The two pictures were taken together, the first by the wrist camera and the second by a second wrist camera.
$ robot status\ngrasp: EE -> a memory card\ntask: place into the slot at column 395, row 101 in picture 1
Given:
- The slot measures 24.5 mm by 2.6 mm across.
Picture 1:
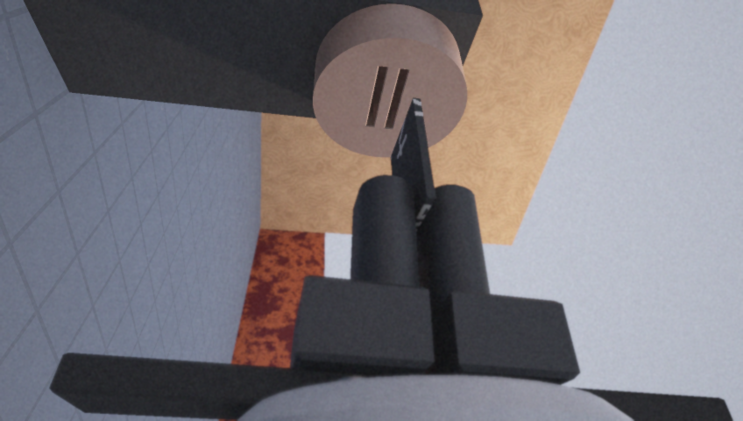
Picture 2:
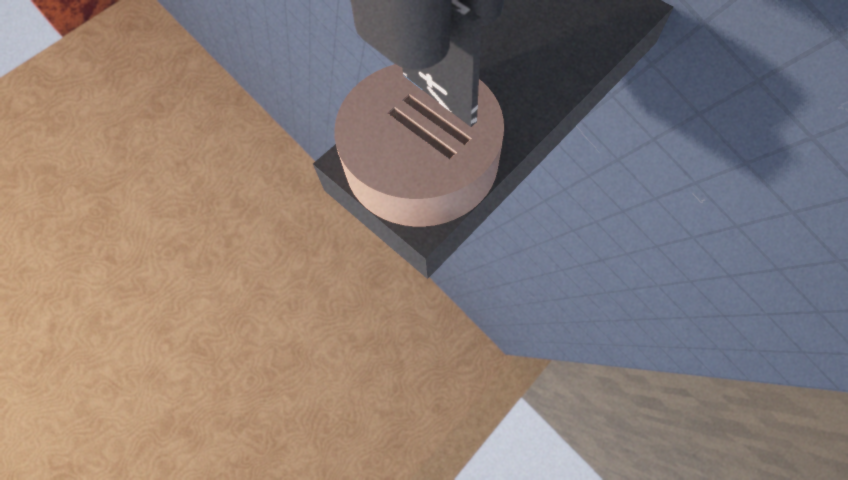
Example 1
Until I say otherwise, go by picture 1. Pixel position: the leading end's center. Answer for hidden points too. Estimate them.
(404, 129)

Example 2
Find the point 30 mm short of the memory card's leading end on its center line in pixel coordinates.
(415, 219)

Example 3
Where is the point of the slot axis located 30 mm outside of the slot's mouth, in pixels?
(401, 173)

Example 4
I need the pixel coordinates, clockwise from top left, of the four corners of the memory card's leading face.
(412, 97), (420, 98), (396, 157), (390, 157)

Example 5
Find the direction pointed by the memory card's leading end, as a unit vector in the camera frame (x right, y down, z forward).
[-0.05, -0.83, 0.56]

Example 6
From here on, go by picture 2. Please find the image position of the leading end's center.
(439, 98)

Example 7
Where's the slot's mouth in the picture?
(421, 132)

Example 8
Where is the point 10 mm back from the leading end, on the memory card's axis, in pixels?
(437, 70)

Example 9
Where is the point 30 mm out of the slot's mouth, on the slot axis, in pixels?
(415, 55)

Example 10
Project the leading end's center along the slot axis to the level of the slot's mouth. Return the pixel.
(440, 145)

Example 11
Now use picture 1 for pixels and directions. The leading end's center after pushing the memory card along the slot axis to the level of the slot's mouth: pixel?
(400, 83)

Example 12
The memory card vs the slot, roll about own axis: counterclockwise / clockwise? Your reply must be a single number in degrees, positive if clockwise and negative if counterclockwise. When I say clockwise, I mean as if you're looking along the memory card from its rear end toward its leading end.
3

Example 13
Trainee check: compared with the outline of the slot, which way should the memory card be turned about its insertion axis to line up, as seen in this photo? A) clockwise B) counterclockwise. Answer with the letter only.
B

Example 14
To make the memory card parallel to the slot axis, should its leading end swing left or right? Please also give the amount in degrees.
right, 1°

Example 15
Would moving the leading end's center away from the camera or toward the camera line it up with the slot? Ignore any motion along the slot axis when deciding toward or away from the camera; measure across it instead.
away

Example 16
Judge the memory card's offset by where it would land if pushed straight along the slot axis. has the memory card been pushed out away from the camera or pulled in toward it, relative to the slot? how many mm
pulled in toward the camera, 7.0 mm

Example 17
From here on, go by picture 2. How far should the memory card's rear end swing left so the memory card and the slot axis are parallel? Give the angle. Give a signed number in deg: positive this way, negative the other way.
-2

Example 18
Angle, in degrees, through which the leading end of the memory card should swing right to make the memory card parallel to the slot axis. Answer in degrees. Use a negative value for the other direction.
-2
